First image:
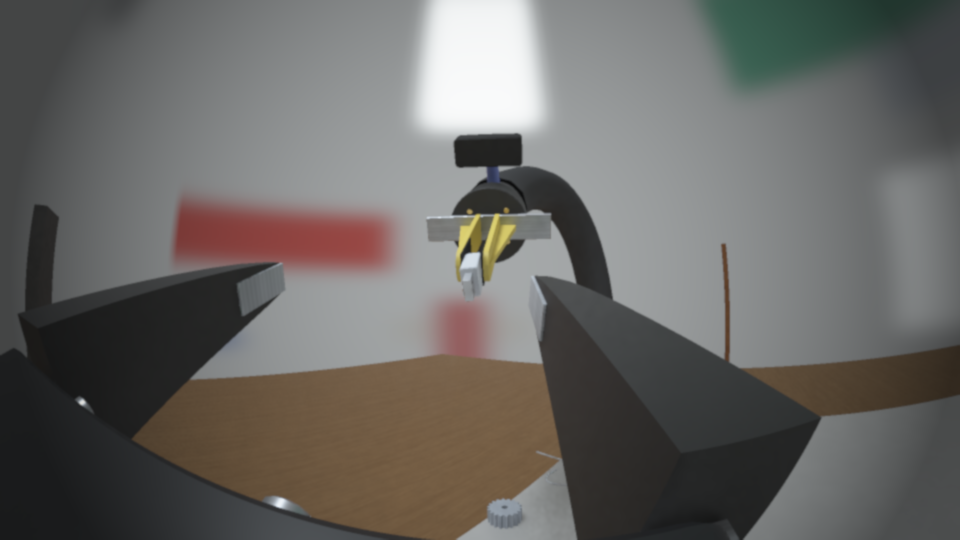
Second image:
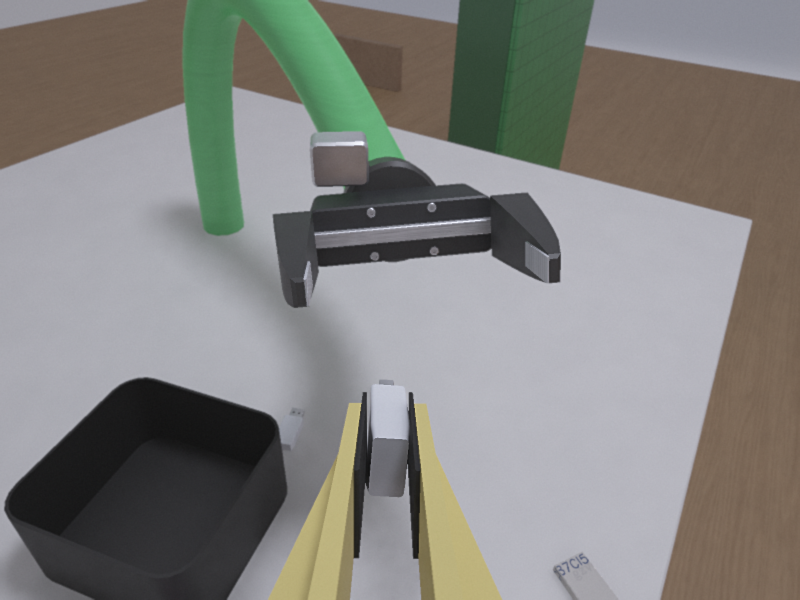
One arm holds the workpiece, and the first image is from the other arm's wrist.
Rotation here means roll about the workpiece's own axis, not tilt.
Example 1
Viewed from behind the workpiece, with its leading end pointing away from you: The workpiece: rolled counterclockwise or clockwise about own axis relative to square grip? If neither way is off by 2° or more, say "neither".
Clockwise
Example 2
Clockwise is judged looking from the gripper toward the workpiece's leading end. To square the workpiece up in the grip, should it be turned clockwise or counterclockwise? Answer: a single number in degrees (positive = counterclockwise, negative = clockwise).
+4
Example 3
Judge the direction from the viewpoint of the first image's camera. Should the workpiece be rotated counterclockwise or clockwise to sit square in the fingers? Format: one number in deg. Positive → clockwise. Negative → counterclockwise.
+4
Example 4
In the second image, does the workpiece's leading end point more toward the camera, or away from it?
Away
